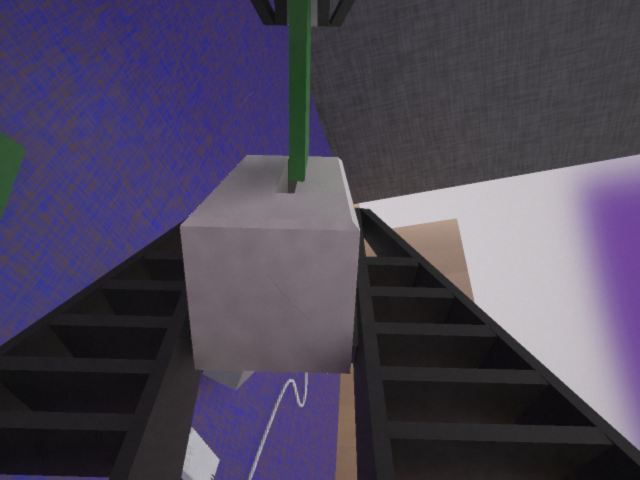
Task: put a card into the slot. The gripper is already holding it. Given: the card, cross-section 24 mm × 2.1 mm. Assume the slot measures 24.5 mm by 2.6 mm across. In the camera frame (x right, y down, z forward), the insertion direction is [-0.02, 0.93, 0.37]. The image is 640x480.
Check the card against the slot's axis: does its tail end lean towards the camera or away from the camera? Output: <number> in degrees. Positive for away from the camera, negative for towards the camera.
0.0
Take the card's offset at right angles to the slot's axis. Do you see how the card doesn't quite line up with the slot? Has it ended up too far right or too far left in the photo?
It's ended up too far right.
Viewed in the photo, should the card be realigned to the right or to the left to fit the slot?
Left
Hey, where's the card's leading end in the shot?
[300, 164]
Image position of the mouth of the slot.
[290, 173]
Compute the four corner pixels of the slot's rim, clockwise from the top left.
[288, 158], [302, 159], [294, 193], [274, 192]
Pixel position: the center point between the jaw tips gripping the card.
[302, 23]
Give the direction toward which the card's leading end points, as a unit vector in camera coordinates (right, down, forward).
[-0.02, 0.93, 0.37]
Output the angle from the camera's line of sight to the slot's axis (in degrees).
77.6°
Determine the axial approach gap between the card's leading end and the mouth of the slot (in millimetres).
1.2 mm
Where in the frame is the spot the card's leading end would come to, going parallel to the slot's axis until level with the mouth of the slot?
[300, 171]
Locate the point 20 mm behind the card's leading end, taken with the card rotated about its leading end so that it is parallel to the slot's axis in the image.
[302, 25]
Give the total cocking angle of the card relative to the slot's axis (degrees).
0.0°
